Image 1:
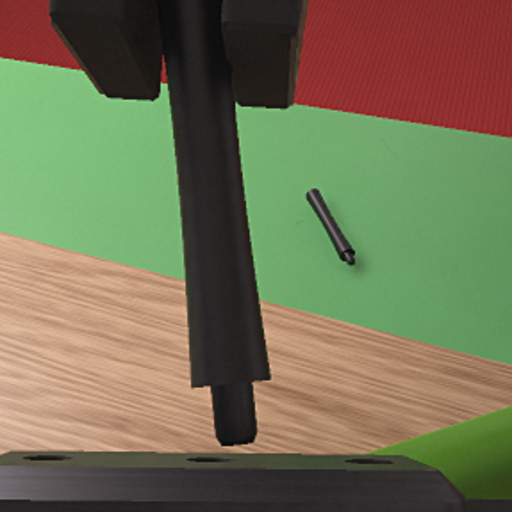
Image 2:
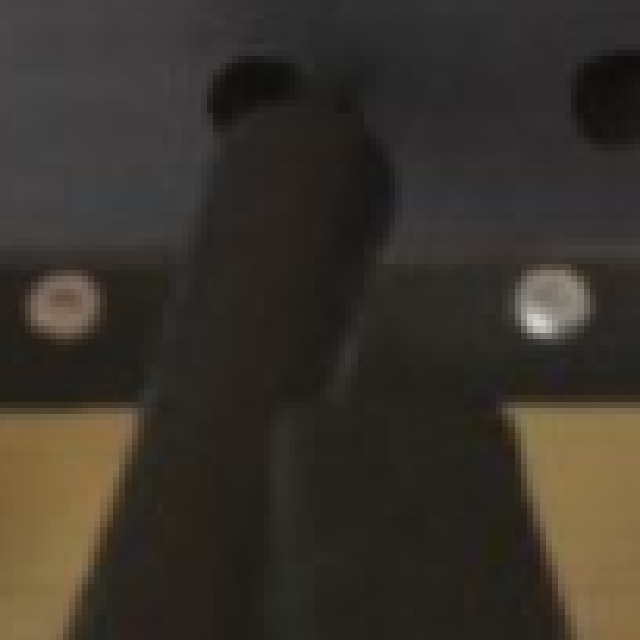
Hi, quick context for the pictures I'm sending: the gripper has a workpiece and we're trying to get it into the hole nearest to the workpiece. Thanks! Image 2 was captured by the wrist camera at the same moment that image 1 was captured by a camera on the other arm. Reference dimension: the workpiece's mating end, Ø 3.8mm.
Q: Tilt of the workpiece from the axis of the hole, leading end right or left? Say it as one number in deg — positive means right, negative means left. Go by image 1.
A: 7
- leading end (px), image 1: (237, 443)
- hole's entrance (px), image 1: (211, 459)
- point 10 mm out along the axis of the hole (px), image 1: (213, 348)
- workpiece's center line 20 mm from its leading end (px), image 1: (215, 225)
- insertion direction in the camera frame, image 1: [-0.02, 1.00, -0.08]
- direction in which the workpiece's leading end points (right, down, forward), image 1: [0.10, 0.99, -0.07]
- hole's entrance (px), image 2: (262, 105)
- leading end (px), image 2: (320, 121)
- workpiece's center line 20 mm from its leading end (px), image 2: (240, 406)
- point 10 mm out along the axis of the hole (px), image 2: (254, 232)
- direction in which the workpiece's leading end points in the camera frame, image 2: [0.15, -0.36, 0.92]
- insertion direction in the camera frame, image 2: [0.03, -0.37, 0.93]
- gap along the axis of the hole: 0.0014 m
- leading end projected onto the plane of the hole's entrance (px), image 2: (320, 104)
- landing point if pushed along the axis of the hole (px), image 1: (237, 460)
